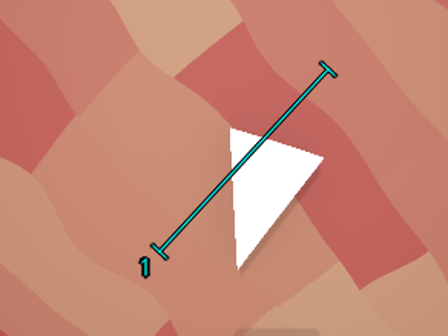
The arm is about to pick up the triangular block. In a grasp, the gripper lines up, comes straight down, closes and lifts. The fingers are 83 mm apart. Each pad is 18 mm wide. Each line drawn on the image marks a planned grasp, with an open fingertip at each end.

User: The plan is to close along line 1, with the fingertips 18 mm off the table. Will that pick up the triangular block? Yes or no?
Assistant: No
